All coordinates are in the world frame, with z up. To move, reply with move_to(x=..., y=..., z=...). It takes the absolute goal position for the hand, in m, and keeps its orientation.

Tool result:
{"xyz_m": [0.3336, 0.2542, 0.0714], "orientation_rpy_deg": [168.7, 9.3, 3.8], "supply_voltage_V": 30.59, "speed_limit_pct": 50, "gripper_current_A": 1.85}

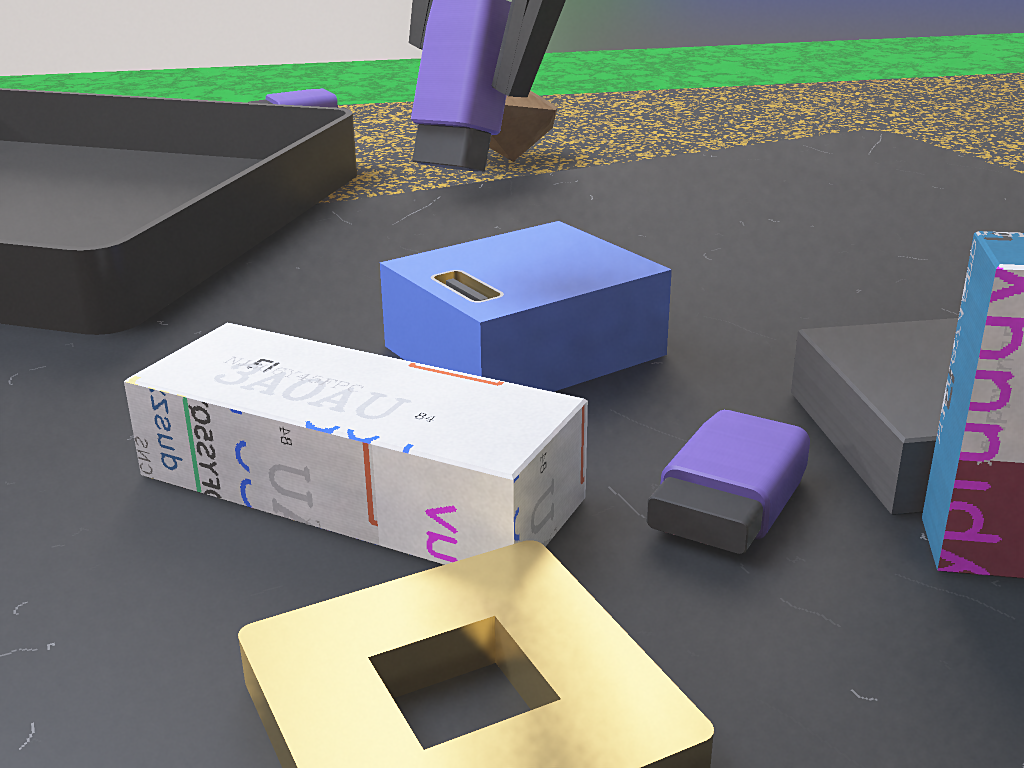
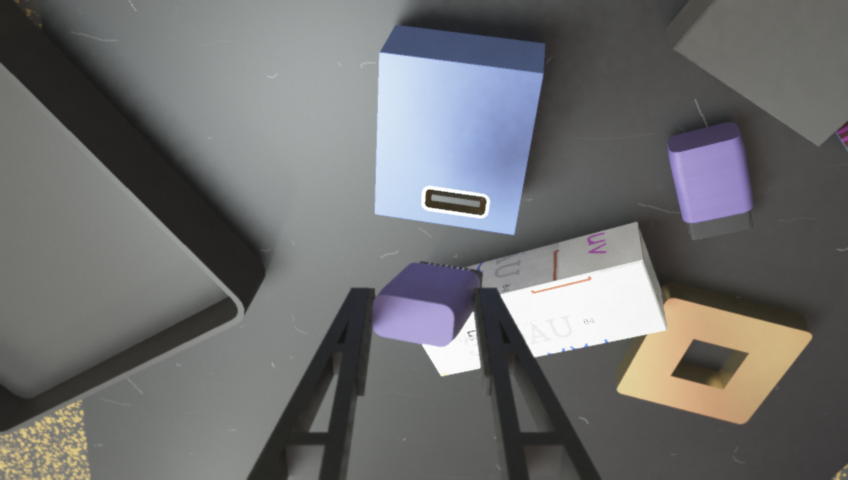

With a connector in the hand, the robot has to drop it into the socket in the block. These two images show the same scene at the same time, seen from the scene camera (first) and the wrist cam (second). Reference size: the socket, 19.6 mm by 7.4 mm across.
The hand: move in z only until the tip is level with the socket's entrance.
move_to(x=0.3336, y=0.2542, z=0.0417)

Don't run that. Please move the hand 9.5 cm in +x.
move_to(x=0.4286, y=0.2542, z=0.0714)
